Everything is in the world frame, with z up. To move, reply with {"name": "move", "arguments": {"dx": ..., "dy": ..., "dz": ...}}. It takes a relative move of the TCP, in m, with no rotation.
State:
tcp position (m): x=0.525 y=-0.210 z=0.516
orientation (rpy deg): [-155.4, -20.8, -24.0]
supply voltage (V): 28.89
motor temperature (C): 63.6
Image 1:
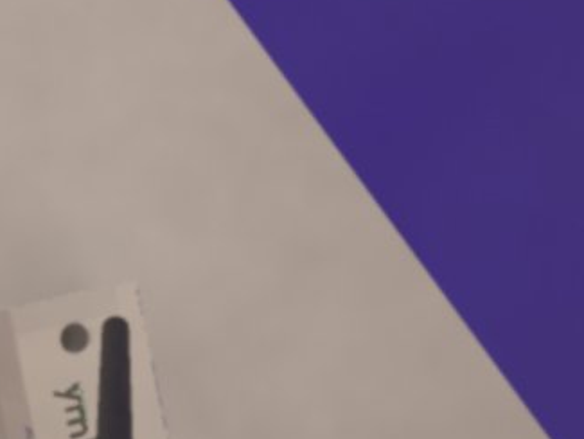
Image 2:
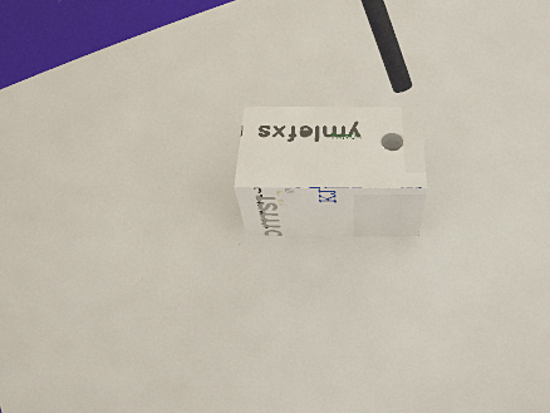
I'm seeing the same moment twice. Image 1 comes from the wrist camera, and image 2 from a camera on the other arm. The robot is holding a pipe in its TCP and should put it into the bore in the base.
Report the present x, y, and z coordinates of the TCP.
x=0.525 y=-0.210 z=0.516
